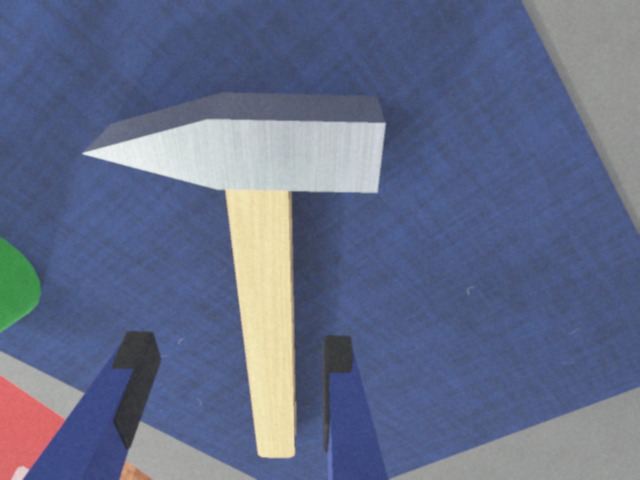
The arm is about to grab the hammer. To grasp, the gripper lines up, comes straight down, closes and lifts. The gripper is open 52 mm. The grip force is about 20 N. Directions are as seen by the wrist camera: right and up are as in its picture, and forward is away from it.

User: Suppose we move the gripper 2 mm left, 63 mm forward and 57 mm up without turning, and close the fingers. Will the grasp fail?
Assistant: No

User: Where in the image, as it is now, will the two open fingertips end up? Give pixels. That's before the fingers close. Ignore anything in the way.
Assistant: (204, 187) and (317, 190)

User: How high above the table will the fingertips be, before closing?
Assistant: 13 mm

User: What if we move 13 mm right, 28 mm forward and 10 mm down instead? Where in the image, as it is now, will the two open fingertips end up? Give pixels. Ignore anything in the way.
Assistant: (219, 354) and (356, 357)

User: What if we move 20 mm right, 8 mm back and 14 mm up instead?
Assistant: (215, 307) and (389, 311)

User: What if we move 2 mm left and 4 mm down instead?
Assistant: (151, 357) and (315, 361)

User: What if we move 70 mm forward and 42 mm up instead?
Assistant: (212, 221) and (322, 224)
